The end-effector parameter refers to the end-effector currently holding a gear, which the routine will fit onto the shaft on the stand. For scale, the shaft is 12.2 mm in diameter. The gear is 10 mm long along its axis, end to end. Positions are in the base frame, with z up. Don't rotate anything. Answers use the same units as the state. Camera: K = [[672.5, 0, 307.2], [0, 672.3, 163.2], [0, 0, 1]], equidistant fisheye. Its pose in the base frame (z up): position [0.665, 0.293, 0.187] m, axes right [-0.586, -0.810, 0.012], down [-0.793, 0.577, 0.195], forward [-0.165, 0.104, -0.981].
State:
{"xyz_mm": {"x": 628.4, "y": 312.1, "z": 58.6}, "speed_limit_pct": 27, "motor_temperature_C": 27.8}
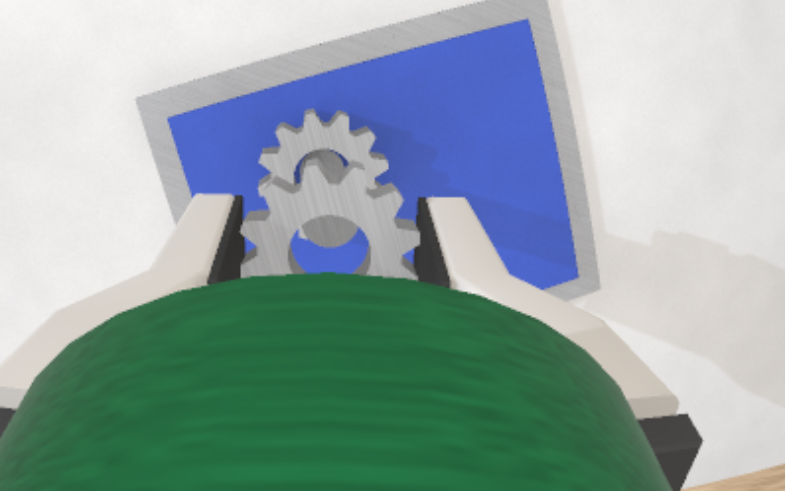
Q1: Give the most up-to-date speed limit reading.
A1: 27%
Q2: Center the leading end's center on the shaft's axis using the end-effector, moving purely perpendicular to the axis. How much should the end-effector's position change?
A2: {"x": 3.0, "y": -2.5, "z": 0.0}
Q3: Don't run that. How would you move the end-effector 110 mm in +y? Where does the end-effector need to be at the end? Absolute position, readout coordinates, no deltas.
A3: {"x": 628.4, "y": 422.1, "z": 58.6}
